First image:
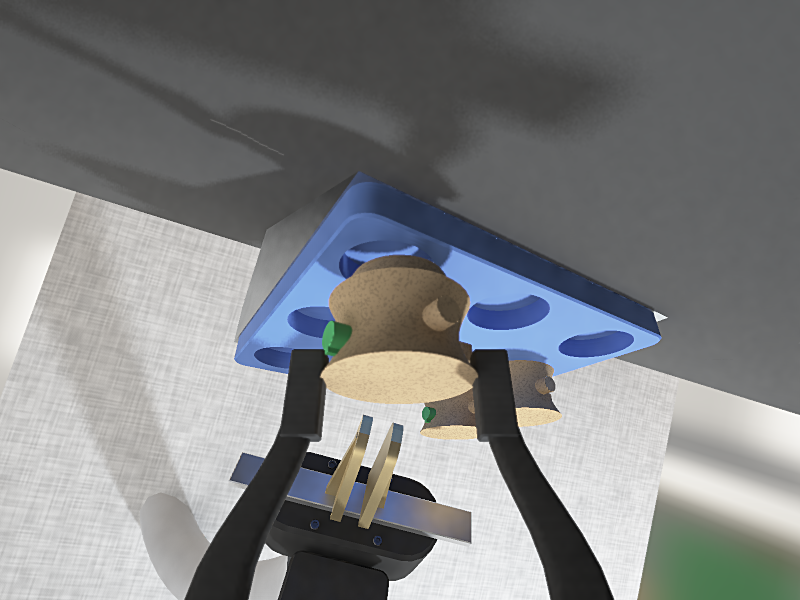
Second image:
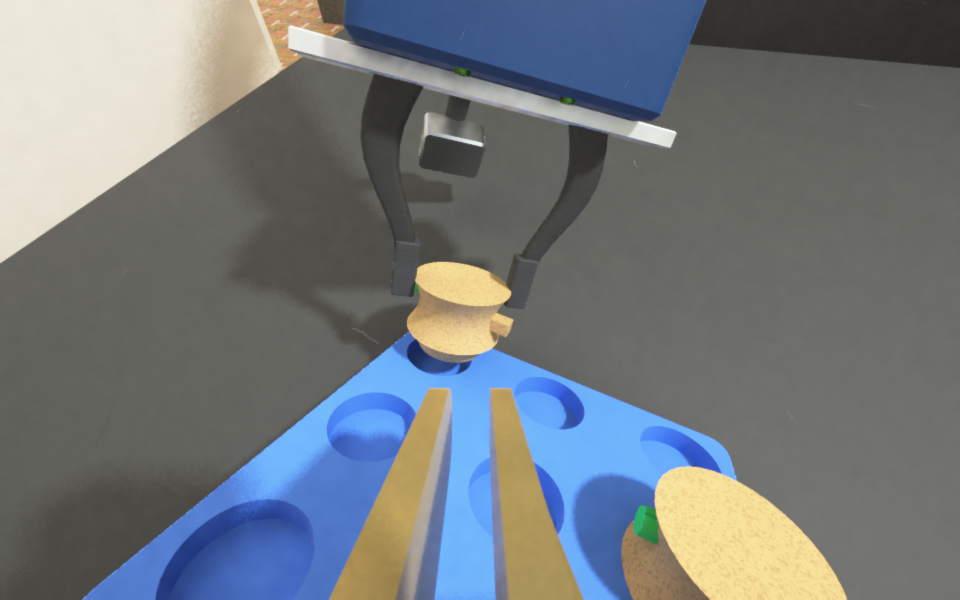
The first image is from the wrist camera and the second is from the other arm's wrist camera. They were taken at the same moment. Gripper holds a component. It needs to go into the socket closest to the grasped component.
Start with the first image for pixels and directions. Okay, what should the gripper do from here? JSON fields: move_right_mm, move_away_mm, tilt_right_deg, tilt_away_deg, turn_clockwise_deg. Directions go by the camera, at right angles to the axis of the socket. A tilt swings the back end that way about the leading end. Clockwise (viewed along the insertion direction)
{"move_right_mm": -4.1, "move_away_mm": 1.4, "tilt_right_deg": -1, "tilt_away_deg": 1, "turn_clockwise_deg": 0}
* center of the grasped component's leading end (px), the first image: (399, 282)
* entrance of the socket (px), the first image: (387, 269)
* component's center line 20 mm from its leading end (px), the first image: (399, 340)
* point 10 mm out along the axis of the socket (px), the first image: (385, 296)
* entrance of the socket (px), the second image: (439, 354)
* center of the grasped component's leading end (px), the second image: (450, 343)
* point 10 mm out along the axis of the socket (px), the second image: (443, 336)
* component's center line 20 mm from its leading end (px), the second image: (457, 306)
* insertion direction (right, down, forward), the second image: [-0.20, 0.87, 0.46]
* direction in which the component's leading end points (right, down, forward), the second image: [-0.21, 0.88, 0.43]
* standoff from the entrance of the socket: 5.5 mm
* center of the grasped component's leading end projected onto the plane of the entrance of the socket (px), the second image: (448, 352)
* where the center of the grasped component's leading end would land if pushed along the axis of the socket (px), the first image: (399, 267)
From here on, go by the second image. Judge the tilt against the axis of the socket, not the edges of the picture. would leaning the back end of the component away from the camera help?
no
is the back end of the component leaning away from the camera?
yes
